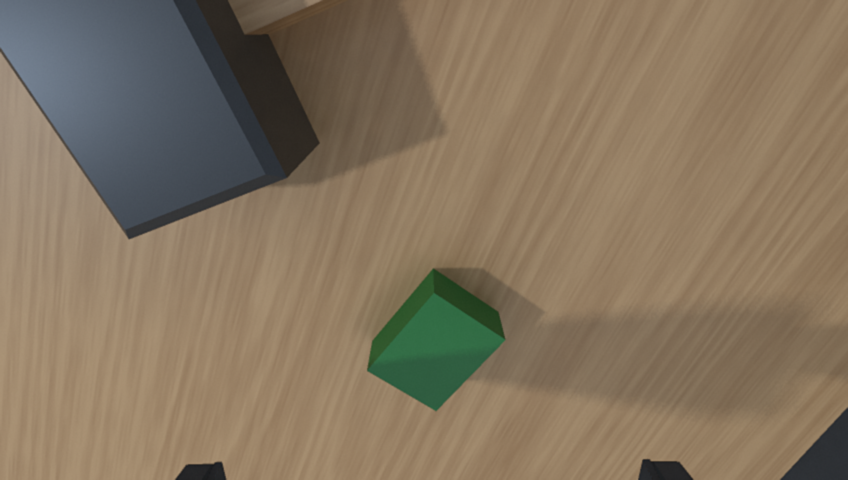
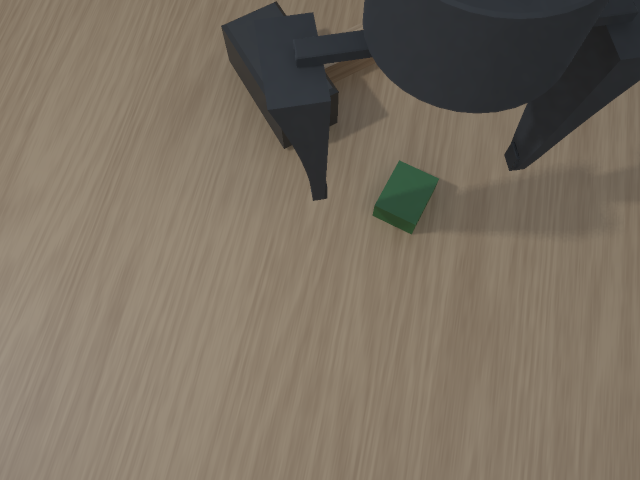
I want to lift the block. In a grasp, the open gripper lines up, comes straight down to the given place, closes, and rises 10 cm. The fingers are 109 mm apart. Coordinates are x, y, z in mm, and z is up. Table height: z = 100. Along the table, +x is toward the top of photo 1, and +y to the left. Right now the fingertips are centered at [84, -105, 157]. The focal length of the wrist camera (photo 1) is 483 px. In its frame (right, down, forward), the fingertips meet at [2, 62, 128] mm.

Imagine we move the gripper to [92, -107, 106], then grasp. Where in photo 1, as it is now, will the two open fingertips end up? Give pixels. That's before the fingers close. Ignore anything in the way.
[281, 338] and [588, 336]

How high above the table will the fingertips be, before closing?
6 mm

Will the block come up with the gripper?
Yes.
